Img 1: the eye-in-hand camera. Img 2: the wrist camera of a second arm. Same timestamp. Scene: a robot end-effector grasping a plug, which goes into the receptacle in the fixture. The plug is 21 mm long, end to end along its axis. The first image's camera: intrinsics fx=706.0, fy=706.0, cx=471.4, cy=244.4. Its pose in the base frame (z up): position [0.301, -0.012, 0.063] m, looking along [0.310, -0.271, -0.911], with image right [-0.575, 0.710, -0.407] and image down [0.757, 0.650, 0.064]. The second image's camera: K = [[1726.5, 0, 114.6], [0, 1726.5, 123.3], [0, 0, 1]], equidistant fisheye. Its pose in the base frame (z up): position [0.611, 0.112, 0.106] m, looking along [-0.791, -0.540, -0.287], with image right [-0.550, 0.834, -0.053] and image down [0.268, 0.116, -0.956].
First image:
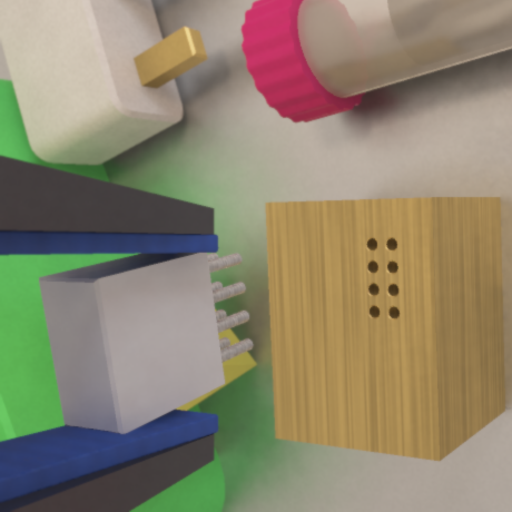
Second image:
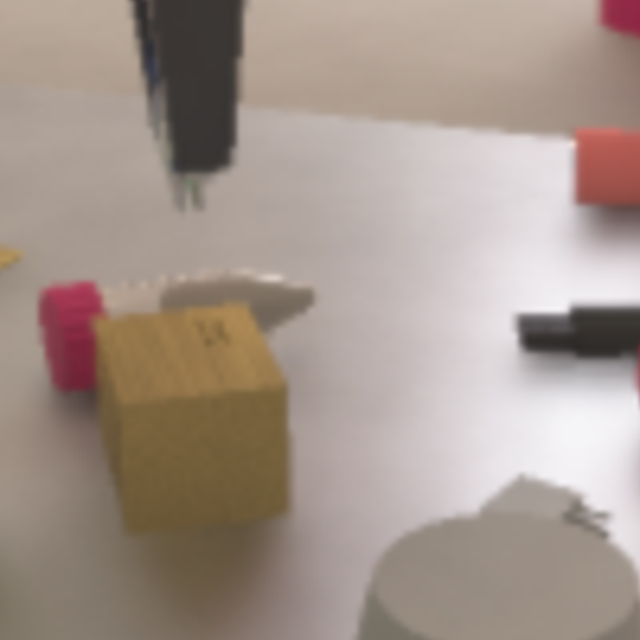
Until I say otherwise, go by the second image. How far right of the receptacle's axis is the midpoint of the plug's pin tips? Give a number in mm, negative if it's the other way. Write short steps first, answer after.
Tip at (185, 198), receptacle at (213, 331)
Gap along the axis ≈ 27.6 mm
Pushed straight in, it lands at (191, 333)
Its miss has a component of 21.9 px left
Scale that way ≈ 5.15 px/mm
Offset = 21.9 / 5.15 = 4.3 mm
=> -4.3
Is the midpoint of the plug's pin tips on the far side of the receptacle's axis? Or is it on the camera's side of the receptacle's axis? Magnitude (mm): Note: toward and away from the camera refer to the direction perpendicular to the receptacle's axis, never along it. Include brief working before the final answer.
The second image: tip at (185, 198), receptacle at (213, 331)
The first image: tip at (231, 301), receptacle at (382, 278)
Let g be the gap along the axis, d the offset away from the second image's camera, and s the offset to the right in the second image
s ≈ -4.3 mm
In the second image it looks 25.1 mm out along the axis: 0.92 g + 0.4 d = 25.1
In the first image it looks -1.0 mm across the axis (down is positive): -0.94 d + 0.35 s = -1.0
Solving: g = 27.5 mm, d = -0.5 mm
=> 0.5 mm to the camera's side
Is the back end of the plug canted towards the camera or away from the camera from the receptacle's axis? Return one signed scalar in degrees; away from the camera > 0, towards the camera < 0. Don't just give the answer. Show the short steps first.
If it were straight, the plug would be seen about 71° from end-on
It's seen about 64° from end-on
Its back end leans 71 - 64 = 7° towards the camera, so its tip points away from the camera
=> -7
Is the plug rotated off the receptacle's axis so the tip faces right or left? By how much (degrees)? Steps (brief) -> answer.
Tip at (185, 198)
10 mm back along its center line: (184, 150)
If it were straight, that would be at (183, 148)
The difference has a component of 1.3 px right
At about 5.36 px/mm, that's 1.3 / 5.36 = 0.2 mm
Its back end leans asin(0.2 / 10) = 1° that way, so its tip points left
=> 1 degree left
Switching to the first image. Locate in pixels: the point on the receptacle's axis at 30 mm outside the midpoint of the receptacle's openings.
(245, 306)
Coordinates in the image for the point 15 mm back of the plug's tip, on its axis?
(127, 338)
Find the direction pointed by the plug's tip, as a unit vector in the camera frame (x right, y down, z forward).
[0.40, -0.18, 0.90]
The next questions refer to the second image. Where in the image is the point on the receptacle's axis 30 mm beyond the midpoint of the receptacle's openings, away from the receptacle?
(207, 185)
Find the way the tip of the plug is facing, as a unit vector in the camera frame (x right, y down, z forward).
[0.03, 0.92, 0.39]
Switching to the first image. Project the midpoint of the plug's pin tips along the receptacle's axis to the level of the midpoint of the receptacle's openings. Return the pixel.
(358, 277)
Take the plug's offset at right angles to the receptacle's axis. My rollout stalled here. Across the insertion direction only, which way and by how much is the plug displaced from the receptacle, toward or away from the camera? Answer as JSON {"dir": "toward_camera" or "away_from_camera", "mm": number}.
{"dir": "away_from_camera", "mm": 4.2}
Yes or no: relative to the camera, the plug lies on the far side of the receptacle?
Yes
